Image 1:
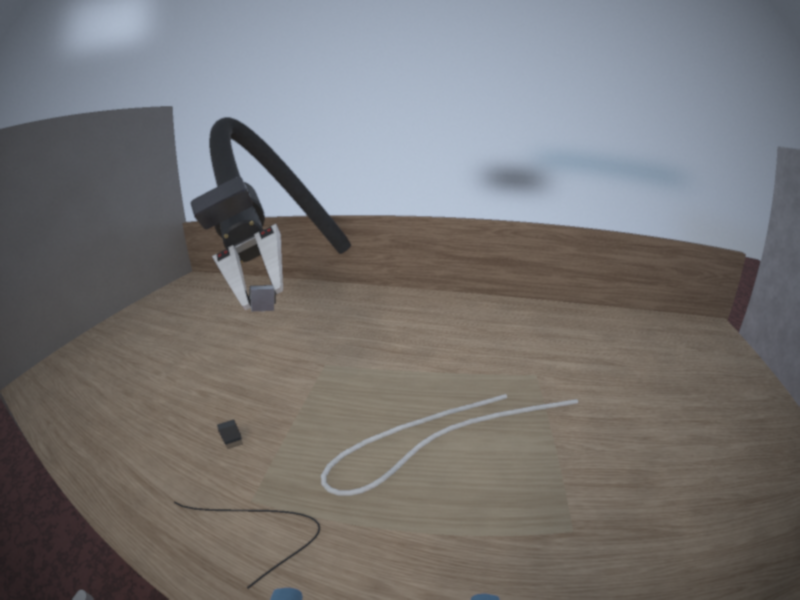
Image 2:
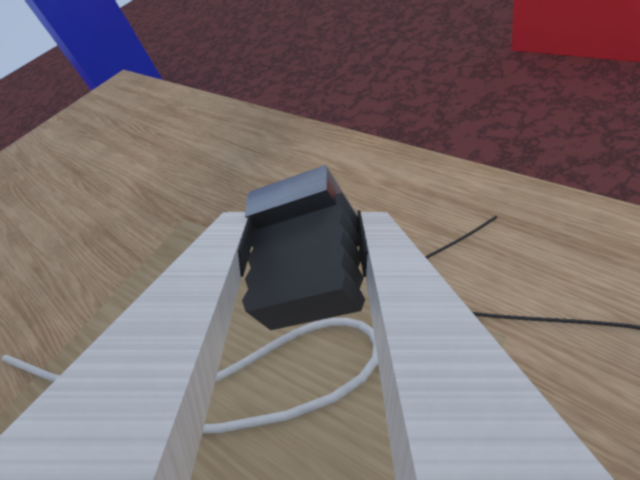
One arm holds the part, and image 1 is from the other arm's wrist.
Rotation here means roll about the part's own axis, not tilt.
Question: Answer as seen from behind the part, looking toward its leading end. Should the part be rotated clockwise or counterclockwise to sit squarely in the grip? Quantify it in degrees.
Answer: clockwise, 25.7 deg

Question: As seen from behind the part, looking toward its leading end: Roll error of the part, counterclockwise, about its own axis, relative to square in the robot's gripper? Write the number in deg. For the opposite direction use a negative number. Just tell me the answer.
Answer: 25.7
